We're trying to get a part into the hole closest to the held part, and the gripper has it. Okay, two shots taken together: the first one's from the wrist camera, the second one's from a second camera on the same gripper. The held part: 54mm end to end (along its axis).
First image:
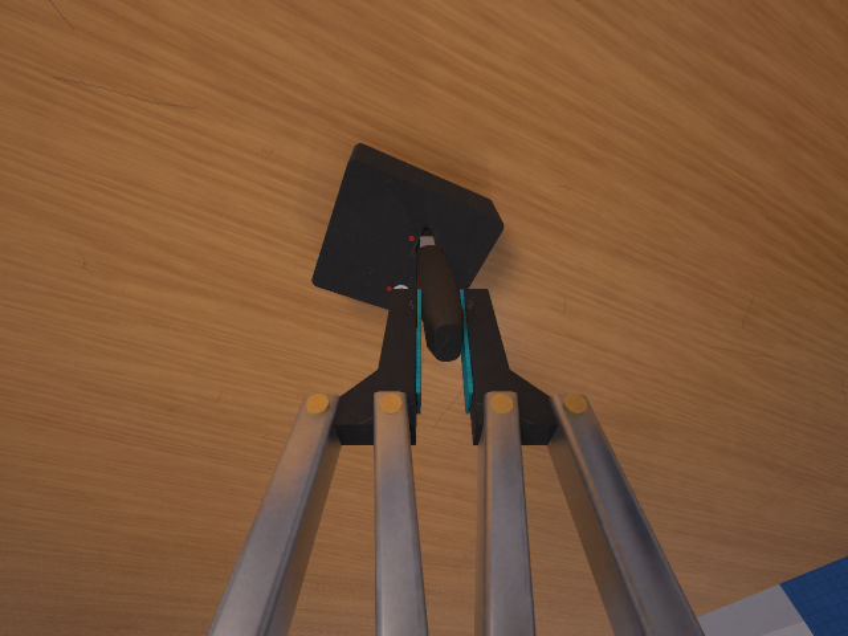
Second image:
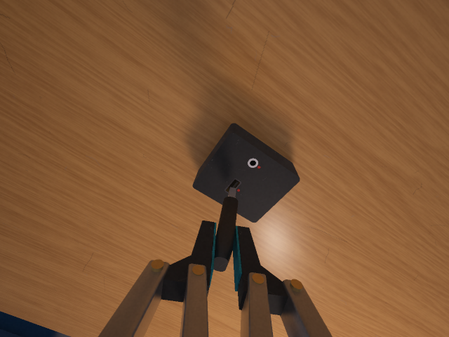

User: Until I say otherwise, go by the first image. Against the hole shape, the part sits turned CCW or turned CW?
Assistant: CCW
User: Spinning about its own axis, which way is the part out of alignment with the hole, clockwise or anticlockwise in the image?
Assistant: It's out anticlockwise.
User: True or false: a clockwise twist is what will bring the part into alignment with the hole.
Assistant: True
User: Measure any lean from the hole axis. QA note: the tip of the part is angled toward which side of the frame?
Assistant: Left
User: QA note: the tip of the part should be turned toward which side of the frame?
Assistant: Right
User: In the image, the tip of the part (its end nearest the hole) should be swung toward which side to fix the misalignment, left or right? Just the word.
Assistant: right
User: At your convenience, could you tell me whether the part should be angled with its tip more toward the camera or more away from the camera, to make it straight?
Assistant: Toward
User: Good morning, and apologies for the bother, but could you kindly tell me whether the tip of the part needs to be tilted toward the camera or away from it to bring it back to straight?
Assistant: Toward
